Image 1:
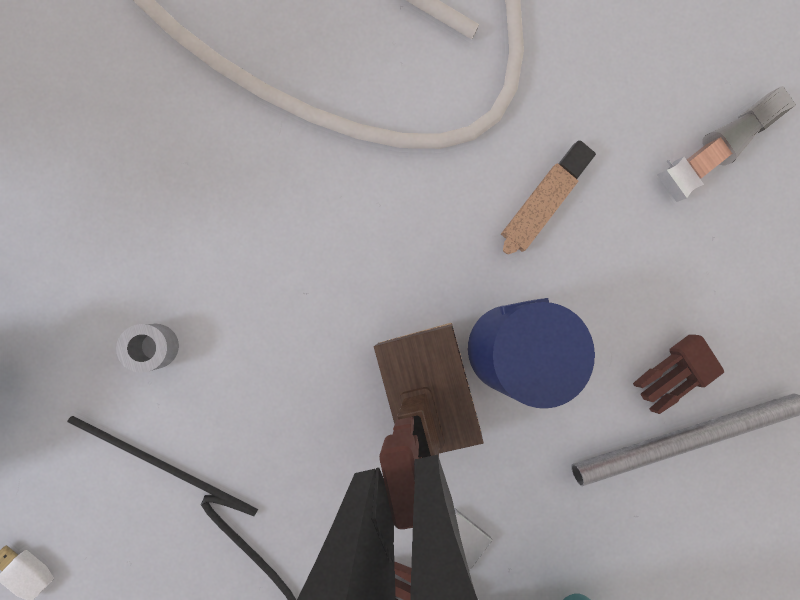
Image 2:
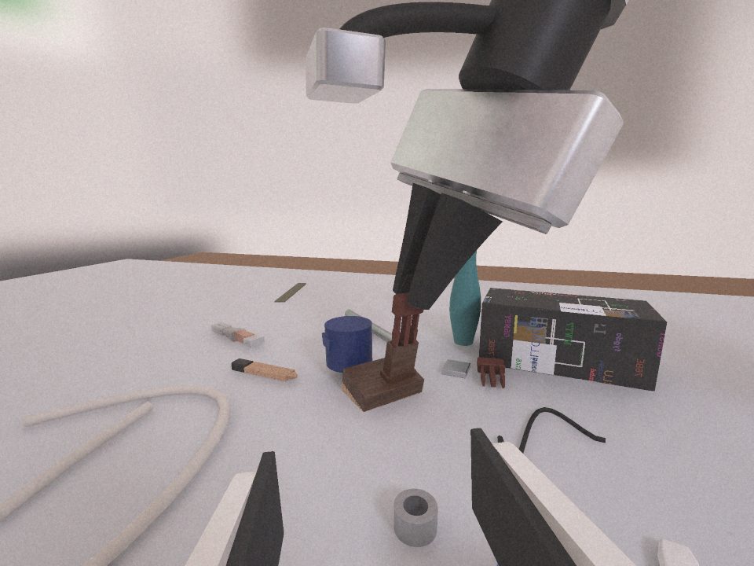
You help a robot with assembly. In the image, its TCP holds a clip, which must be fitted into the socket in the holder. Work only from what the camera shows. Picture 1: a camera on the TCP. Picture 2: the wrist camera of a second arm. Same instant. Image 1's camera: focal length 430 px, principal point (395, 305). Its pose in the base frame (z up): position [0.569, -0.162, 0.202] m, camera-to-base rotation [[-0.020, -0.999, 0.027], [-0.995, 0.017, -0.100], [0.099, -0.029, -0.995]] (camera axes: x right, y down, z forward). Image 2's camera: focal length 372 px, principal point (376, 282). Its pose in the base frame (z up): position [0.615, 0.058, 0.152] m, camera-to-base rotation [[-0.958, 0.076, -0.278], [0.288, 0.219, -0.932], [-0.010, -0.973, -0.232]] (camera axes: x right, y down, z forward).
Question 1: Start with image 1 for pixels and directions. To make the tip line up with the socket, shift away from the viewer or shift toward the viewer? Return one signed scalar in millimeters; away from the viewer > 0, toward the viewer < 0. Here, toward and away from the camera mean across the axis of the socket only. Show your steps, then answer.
Image 1: tip at (409, 441), socket at (417, 443)
Image 2: tip at (403, 343), socket at (403, 341)
Let g be the gap along the axis, d the offset away from image 1's camera, and s the offset to the right in image 1
s ≈ -3.0 mm
In image 1 it looks -0.1 mm out along the axis: 0.34 g + 0.94 d + 0.03 s = -0.1
In image 2 it looks -1.4 mm out along the axis: 0.84 g + 0.11 d + 0.53 s = -1.4
Solving: g = 0.2 mm, d = -0.1 mm
Final answer: 0.1
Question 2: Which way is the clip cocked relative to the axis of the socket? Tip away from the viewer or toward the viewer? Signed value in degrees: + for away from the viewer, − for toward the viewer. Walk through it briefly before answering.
Tip at (409, 441)
30 mm back along its center line: (404, 474)
If it were straight, that would be at (400, 475)
The difference has a component of 1.6 px toward the viewer
At about 3.31 px/mm, that's 1.6 / 3.31 = 0.5 mm
Its back end leans asin(0.5 / 30) = 1° that way, so its tip points away from the viewer
Final answer: 1
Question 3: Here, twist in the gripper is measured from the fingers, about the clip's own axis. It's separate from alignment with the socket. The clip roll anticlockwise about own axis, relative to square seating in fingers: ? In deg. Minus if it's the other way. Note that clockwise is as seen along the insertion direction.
-3
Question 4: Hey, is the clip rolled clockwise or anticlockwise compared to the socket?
Clockwise
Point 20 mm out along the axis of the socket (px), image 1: (413, 464)
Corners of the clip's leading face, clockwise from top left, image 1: (396, 419), (413, 416), (422, 462), (405, 465)
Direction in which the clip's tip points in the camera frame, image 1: [0.08, -0.02, 1.00]
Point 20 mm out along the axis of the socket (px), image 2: (406, 318)
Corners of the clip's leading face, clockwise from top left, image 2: (391, 343), (410, 339), (415, 343), (395, 348)
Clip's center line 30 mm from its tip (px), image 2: (408, 307)
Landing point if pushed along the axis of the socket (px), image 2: (403, 343)
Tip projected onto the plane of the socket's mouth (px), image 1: (409, 440)
